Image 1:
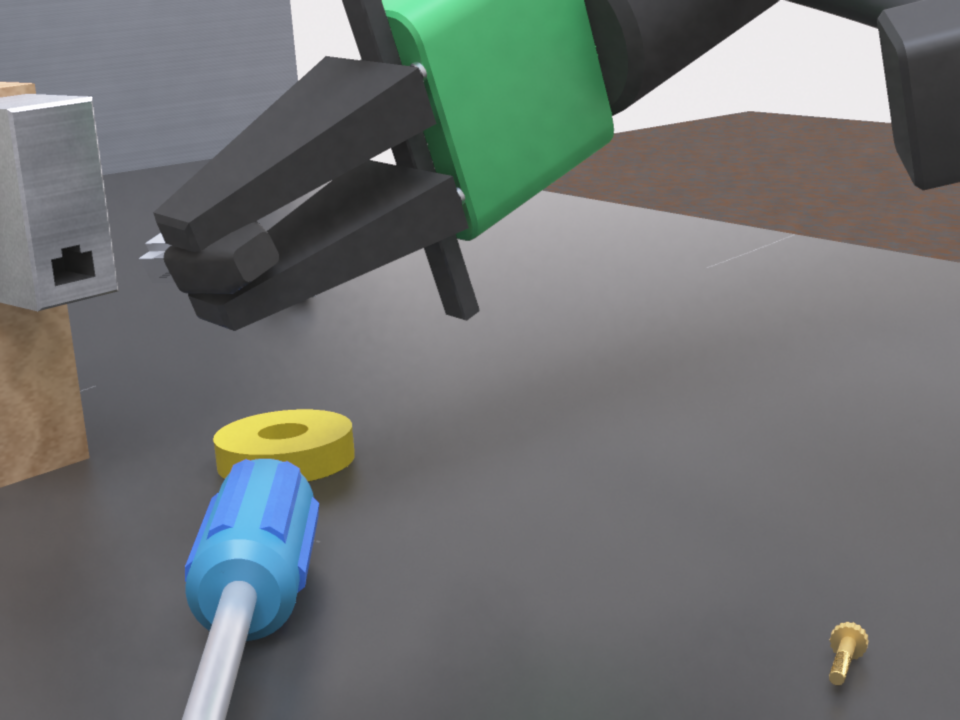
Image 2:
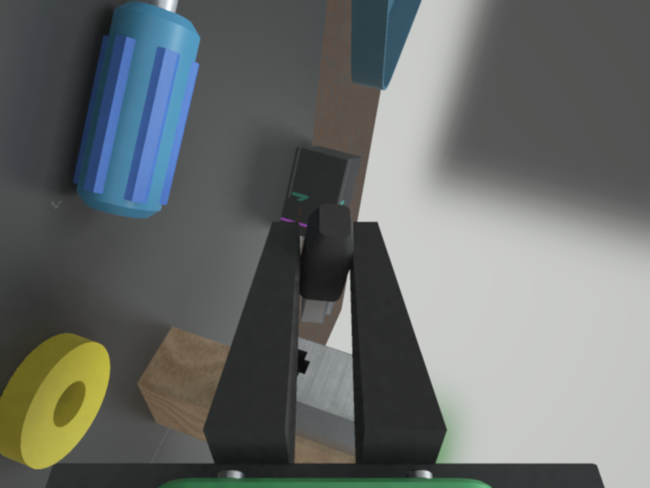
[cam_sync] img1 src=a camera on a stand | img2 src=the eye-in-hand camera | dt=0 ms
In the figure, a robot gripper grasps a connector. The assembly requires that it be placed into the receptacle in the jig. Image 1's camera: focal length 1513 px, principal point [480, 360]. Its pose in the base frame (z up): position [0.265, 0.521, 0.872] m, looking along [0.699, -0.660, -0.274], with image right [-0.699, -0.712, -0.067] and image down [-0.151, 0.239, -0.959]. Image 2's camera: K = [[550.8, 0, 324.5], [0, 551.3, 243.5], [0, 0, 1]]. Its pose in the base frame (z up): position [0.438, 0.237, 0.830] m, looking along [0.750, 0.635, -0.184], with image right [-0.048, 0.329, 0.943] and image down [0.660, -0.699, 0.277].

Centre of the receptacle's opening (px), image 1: [73, 268]
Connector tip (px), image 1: [162, 258]
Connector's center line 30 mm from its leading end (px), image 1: [232, 257]
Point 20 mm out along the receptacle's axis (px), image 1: [116, 276]
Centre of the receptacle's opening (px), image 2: [292, 362]
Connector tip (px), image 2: [312, 306]
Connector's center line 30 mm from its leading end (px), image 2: [328, 244]
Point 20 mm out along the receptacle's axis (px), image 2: [292, 334]
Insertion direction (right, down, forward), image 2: [-0.04, 0.64, 0.77]
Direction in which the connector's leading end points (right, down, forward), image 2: [-0.16, 0.63, 0.76]
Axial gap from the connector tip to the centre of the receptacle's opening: 41.4 mm
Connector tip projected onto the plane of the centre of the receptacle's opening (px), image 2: [309, 369]
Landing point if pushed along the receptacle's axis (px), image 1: [71, 242]

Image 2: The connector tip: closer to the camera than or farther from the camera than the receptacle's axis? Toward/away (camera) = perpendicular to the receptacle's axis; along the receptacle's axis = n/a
Closer

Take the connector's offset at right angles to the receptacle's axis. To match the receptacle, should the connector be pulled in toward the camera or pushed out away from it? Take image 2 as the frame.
Pushed out

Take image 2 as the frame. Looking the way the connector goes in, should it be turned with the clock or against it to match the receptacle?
With it

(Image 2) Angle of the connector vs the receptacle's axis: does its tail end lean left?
No

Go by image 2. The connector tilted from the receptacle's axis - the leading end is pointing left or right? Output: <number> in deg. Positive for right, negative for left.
-7

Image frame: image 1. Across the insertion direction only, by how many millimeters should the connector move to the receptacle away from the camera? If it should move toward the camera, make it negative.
+2.0 mm

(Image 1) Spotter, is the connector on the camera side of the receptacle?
Yes
